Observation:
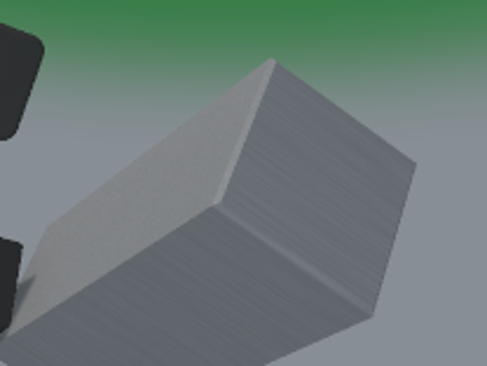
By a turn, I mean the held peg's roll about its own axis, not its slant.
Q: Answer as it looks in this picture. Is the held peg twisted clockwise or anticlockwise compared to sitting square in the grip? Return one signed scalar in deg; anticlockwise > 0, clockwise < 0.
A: -17
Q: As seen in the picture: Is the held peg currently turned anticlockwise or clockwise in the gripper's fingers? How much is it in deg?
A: clockwise, 17°
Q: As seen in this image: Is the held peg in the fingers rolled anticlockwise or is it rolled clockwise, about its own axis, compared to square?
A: clockwise
